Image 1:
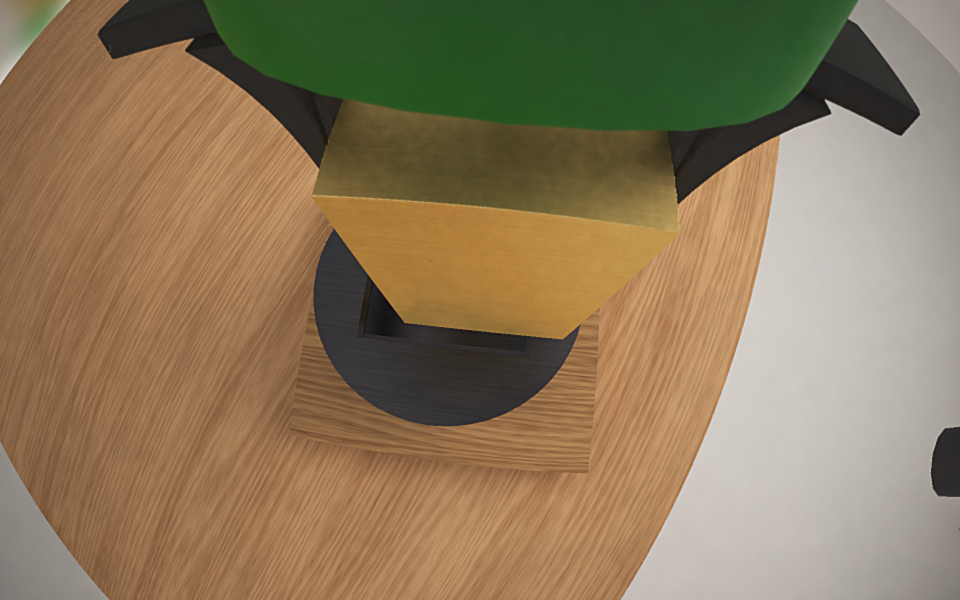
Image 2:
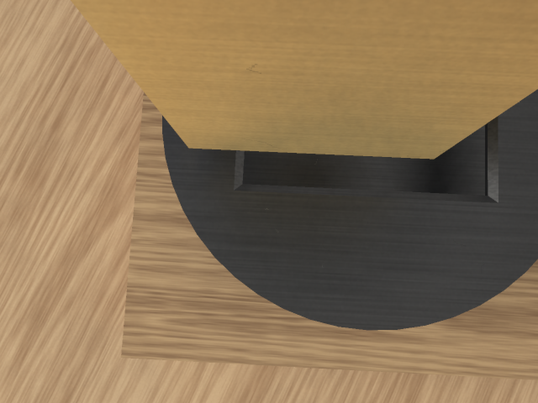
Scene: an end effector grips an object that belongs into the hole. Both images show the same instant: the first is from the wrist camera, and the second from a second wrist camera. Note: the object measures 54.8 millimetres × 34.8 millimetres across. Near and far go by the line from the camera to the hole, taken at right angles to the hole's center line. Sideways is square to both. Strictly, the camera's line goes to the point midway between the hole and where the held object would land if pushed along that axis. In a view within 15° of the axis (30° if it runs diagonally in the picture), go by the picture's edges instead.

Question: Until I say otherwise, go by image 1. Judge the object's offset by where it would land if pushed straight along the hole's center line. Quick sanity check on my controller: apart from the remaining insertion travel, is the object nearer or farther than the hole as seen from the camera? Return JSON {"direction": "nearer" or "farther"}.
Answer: {"direction": "nearer"}
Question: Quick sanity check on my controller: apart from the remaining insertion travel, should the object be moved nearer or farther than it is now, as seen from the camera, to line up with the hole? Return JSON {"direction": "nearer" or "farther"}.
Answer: {"direction": "farther"}
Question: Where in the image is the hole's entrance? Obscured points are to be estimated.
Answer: (449, 288)
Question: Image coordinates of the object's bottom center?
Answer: (488, 283)
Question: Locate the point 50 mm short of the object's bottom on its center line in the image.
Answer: (494, 221)
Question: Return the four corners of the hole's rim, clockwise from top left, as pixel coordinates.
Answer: (380, 231), (533, 245), (525, 351), (362, 332)
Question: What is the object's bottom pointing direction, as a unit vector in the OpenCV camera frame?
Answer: [0.00, 0.28, 0.96]
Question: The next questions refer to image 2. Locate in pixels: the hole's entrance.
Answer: (367, 107)
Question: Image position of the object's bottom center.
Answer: (313, 79)
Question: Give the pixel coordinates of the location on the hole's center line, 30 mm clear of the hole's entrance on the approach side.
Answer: (395, 58)
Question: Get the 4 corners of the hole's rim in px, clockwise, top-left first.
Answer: (251, 24), (489, 33), (490, 194), (242, 183)
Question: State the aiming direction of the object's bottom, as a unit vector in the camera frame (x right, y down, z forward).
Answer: [0.01, 0.12, 0.99]
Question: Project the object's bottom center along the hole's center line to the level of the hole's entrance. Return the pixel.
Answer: (309, 101)
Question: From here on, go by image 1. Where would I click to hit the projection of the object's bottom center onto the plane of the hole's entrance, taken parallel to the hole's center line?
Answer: (487, 294)
